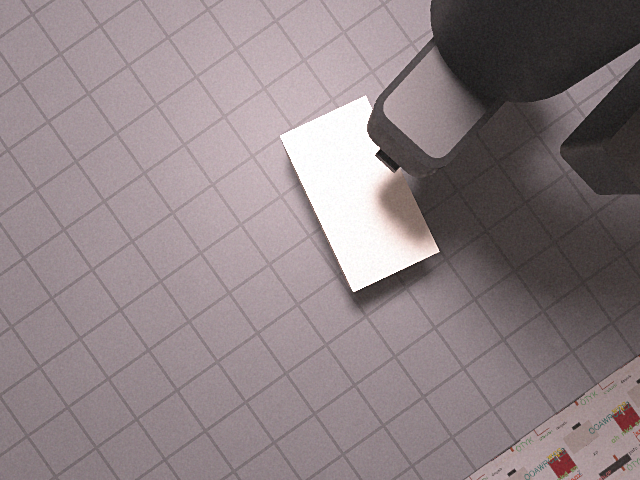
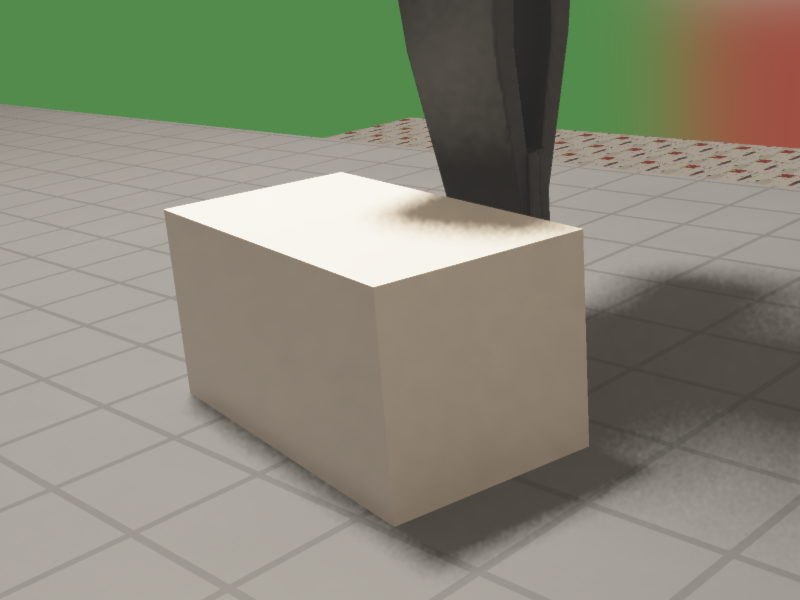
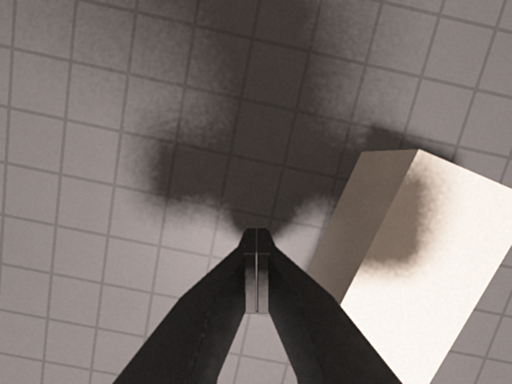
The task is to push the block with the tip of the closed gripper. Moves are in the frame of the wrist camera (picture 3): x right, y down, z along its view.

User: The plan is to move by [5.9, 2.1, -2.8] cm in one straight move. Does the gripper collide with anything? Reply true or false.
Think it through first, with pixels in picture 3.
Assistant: Path of the gripper's tip: [256, 251] to [391, 315]
Height above the table: 1.8 cm to 4.9 cm
After 2.7 cm, a finger hits the block at [333, 320].
Answer: true
